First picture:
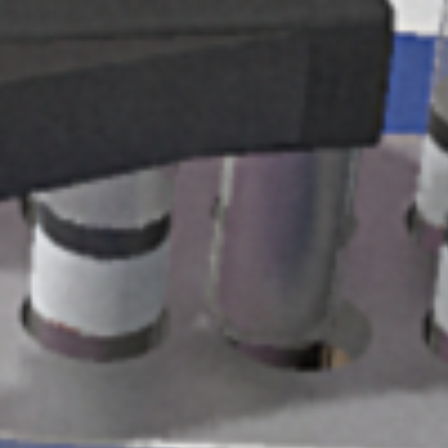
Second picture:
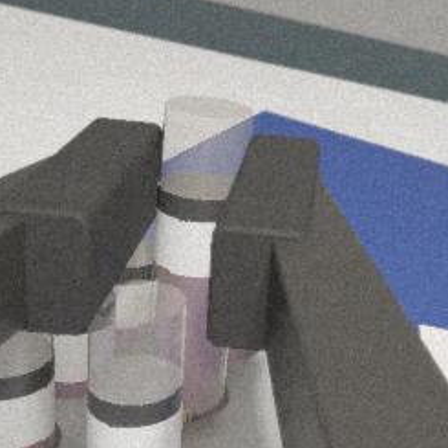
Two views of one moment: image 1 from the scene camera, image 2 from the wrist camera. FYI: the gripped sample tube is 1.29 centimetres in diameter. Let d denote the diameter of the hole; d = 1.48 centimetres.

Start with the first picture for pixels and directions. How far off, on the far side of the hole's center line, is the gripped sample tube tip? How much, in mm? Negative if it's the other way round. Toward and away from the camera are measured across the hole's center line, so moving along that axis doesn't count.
-1.0
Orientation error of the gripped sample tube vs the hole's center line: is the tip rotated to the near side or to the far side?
far side
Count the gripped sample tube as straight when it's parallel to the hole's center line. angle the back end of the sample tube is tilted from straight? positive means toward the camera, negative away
+2°
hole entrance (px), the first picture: (297, 327)
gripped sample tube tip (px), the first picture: (270, 315)
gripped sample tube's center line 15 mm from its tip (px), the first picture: (288, 188)
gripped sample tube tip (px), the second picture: (183, 396)
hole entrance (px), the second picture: (185, 395)
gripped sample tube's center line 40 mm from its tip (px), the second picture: (204, 163)
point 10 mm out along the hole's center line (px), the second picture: (187, 343)
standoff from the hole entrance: 1.8 mm
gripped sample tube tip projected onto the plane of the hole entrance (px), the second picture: (182, 405)
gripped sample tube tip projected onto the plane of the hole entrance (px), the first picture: (268, 330)
